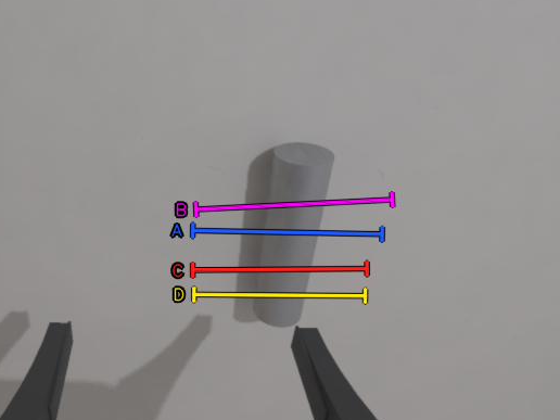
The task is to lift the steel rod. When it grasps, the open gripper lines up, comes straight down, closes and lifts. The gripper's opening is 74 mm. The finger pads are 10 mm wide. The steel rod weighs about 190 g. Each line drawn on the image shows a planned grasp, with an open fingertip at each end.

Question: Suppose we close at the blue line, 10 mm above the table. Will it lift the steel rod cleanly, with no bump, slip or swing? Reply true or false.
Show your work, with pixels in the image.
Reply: Open fingertips: (192, 230) and (382, 234)
Way in: clear.
The fingers overlap it by 10 mm from their tips.
Width at the pads: 20 mm
Once gripped, the pads press on it about 5° from head-on.
Weight: about 190 g
Center of mass: (288, 240), 4 mm horizontally from the middle of where it's gripped
The pads can hold that.
Answer: true
